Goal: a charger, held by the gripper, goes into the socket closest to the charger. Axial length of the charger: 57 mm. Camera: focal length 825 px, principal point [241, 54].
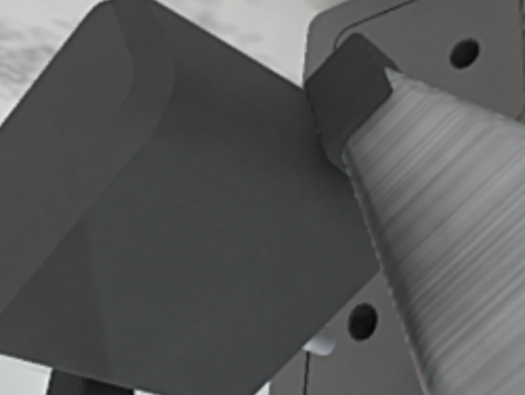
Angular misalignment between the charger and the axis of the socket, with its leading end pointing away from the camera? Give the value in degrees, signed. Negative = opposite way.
-0.2
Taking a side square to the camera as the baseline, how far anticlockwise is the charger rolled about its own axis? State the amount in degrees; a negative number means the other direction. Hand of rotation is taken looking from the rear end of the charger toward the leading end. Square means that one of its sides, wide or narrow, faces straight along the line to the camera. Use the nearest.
-31.2
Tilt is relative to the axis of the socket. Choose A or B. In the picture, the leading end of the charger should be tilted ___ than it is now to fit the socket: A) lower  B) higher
A
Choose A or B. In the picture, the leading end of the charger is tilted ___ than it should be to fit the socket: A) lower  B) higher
B
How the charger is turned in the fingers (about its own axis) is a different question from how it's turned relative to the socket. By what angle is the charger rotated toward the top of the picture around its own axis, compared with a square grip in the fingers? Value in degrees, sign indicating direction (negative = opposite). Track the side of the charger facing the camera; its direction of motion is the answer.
0.0
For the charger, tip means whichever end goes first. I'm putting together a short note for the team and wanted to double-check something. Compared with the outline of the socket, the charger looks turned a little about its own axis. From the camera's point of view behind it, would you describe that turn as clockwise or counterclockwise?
Counterclockwise
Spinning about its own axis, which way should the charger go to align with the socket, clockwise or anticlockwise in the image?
It should go clockwise.
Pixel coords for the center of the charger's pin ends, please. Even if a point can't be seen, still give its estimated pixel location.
[370, 297]
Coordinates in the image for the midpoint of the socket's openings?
[413, 315]
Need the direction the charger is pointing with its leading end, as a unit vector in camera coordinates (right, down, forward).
[0.72, 0.43, 0.55]
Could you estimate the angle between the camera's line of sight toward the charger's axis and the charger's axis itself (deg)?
41.6 degrees
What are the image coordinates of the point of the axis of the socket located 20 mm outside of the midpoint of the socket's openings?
[327, 272]
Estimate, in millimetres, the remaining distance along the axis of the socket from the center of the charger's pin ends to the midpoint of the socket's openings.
10 mm
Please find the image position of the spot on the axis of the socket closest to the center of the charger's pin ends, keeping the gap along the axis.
[371, 294]
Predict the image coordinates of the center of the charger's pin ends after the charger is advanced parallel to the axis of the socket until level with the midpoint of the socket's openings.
[412, 317]
